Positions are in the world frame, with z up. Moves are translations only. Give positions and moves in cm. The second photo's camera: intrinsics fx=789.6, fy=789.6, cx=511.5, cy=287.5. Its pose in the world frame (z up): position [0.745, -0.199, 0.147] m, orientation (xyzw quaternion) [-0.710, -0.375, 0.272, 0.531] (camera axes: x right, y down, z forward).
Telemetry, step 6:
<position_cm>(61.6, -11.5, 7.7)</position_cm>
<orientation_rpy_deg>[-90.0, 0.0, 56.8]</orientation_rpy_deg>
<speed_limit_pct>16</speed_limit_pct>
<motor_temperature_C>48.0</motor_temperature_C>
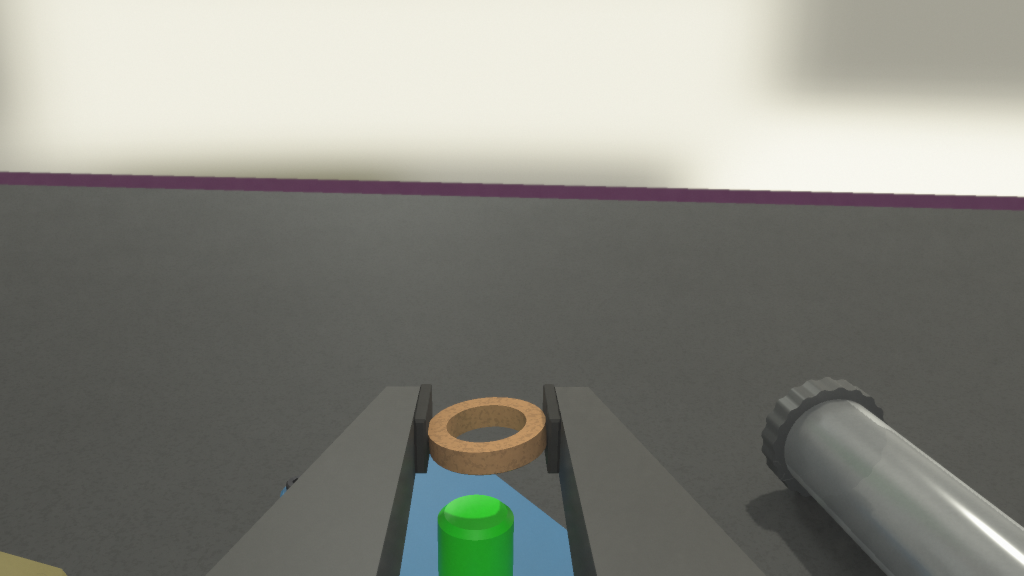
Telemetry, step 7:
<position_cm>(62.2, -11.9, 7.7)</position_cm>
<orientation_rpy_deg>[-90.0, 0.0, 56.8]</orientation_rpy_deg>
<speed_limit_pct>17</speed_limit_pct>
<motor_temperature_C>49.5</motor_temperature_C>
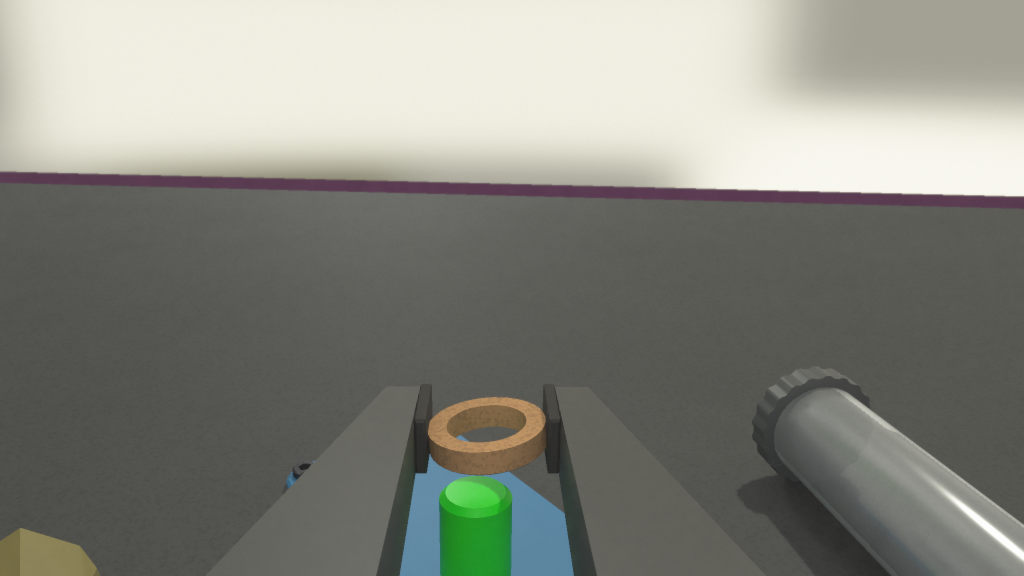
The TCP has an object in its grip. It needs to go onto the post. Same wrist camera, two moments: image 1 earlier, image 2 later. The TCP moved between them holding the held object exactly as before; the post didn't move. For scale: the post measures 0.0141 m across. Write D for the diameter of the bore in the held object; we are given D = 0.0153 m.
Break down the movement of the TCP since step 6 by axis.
(0.6, -0.4, 0.0)
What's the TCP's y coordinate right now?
-11.9
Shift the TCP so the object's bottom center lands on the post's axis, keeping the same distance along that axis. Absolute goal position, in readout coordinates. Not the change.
(62.3, -12.3, 7.7)
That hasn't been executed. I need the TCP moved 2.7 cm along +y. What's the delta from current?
(0.0, 2.7, 0.0)
